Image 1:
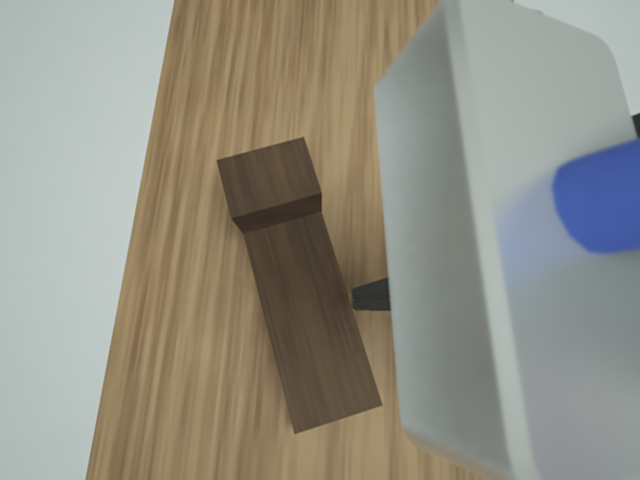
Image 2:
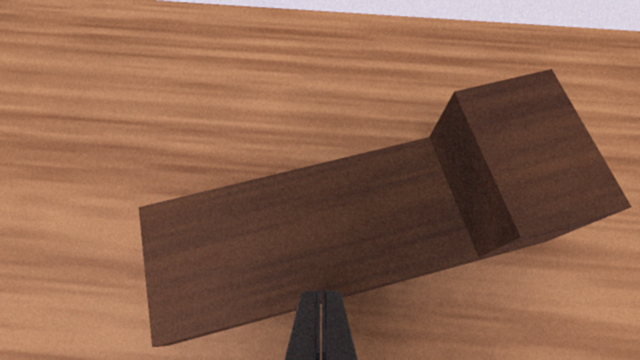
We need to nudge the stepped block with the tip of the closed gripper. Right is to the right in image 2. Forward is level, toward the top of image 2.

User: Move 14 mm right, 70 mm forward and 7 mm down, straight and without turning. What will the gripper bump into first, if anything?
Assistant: Nothing

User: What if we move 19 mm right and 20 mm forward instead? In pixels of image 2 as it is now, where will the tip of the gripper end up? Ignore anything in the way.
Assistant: (385, 227)

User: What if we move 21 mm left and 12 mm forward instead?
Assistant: (247, 253)
